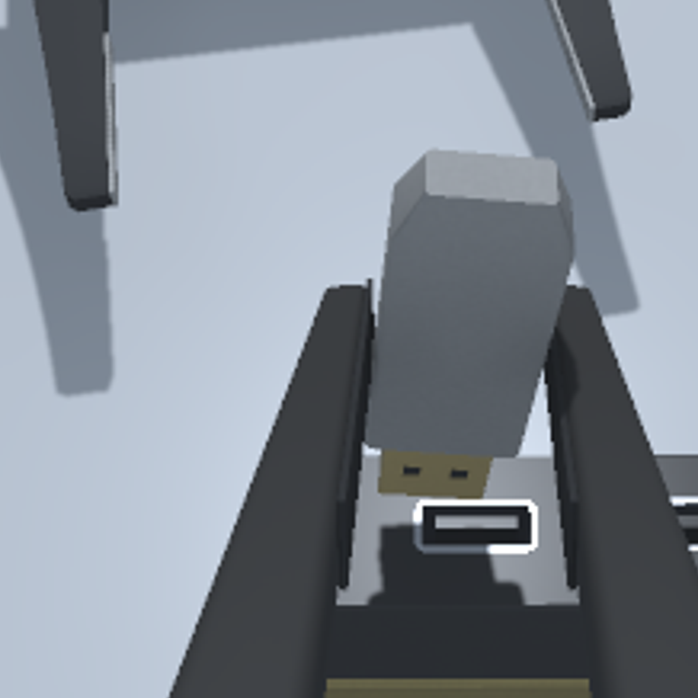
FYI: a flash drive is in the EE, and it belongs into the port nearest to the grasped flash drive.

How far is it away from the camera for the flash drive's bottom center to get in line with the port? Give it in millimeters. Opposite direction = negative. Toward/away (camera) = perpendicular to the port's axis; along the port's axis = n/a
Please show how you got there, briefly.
Bottom at [430, 479], port at [476, 525]
Gap along the axis ≈ 5.6 mm
Pushed straight in, it lands at [431, 509]
Its miss has a component of 16.5 px away from the camera
Scale that way ≈ 7.83 px/mm
Offset = 16.5 / 7.83 = 2.1 mm
Final answer: -2.1

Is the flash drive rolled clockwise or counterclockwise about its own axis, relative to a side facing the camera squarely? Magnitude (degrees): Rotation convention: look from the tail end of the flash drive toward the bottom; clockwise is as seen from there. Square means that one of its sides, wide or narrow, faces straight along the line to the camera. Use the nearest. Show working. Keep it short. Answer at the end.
Across its bottom, its midline runs from [378, 475] to [482, 482]
Square to the camera, that would run from [379, 467] to [481, 490]
So it's rolled about 10° counterclockwise
Final answer: counterclockwise, 10 degrees

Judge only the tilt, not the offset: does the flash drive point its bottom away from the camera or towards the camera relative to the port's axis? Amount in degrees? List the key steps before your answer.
Bottom at [430, 479]
50 mm back along its center line: [486, 201]
If it were straight, that would be at [424, 150]
The difference has a component of 45.9 px towards the camera
At about 7.47 px/mm, that's 45.9 / 7.47 = 6.1 mm
Its tail end leans asin(6.1 / 50) = 7° that way, so its bottom points away from the camera
Final answer: away, 7 degrees

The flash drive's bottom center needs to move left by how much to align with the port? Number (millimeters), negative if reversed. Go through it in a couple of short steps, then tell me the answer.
Bottom at [430, 479], port at [476, 525]
Gap along the axis ≈ 5.6 mm
Pushed straight in, it lands at [431, 509]
Its miss has a component of 44.9 px left
Scale that way ≈ 8.58 px/mm
Offset = 44.9 / 8.58 = 5.2 mm
Final answer: -5.2

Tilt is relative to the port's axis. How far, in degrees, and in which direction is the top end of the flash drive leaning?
7° to the right

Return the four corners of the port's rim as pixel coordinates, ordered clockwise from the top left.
[421, 504], [530, 504], [532, 546], [420, 546]

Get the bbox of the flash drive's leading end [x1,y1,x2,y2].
[377, 457, 482, 501]

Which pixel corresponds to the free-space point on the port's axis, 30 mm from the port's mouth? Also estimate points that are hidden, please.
[478, 350]

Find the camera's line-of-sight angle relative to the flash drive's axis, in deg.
28 degrees
